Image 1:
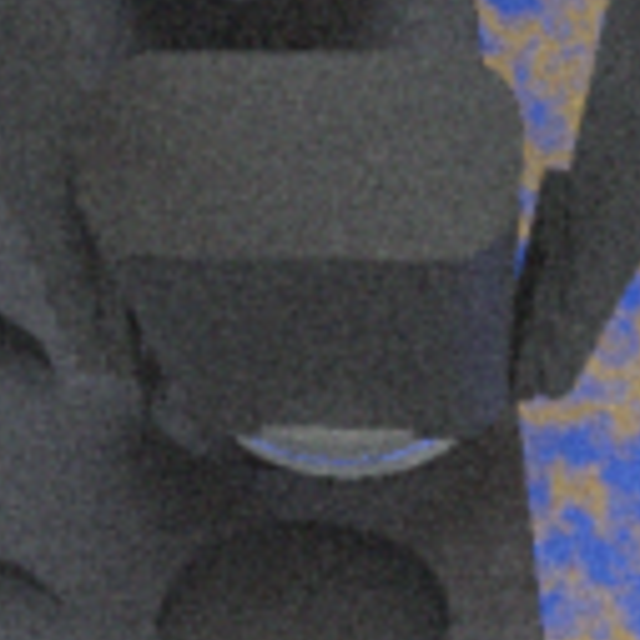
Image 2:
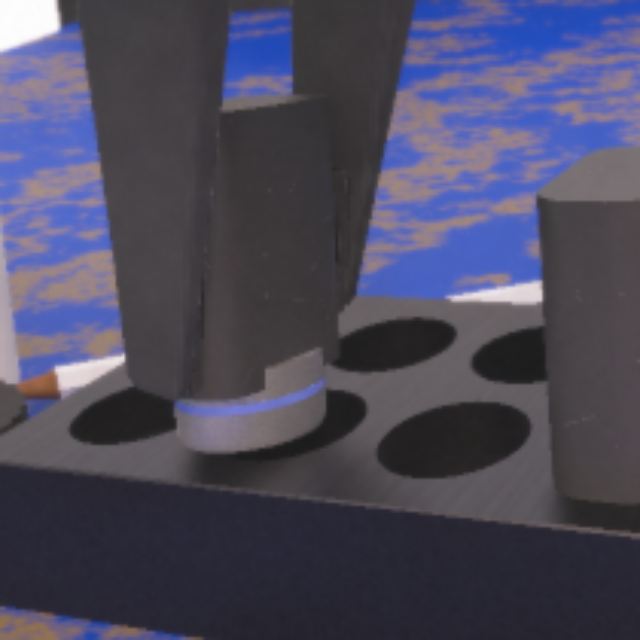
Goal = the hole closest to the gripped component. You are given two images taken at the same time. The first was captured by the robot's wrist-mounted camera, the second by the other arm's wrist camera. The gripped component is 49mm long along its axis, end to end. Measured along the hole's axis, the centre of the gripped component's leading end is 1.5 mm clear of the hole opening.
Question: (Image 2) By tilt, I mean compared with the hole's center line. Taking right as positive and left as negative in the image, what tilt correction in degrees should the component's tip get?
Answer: 3°
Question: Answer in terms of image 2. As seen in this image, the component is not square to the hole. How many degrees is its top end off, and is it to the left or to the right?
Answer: 3 degrees, to the right
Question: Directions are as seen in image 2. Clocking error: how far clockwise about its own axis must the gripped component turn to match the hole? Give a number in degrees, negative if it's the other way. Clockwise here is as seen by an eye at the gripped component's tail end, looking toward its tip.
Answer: -7
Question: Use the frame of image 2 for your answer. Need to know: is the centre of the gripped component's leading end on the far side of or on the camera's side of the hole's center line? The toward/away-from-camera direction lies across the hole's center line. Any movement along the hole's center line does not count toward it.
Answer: camera's side
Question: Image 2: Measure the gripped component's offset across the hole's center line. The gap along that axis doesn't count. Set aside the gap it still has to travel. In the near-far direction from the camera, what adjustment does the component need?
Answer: Move it farther from the camera.
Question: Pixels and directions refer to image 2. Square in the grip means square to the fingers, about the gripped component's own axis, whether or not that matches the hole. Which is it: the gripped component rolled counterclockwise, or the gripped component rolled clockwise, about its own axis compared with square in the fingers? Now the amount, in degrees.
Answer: 0°
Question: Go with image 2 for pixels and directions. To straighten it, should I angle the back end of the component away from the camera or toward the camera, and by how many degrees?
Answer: Toward the camera, 5 degrees
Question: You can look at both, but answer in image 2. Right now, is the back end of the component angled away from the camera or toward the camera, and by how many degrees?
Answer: Away from the camera, 5 degrees
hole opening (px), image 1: [283, 371]
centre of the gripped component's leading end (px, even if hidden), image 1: [348, 391]
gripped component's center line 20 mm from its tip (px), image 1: [332, 313]
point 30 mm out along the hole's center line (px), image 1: [280, 241]
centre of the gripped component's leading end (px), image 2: [253, 427]
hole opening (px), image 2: [292, 423]
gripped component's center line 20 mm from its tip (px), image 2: [246, 298]
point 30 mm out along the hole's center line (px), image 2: [273, 235]
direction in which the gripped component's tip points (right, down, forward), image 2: [0.04, 0.98, 0.18]
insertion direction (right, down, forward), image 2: [0.09, 0.96, 0.27]
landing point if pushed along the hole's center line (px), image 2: [254, 436]
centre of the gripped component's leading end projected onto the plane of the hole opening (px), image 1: [347, 397]
